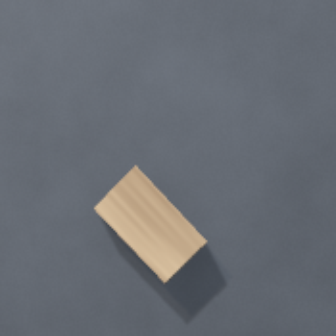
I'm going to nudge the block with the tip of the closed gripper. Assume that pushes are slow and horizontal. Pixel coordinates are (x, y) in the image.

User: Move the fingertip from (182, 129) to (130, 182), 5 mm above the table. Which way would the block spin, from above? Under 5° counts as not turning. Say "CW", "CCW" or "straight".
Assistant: CCW
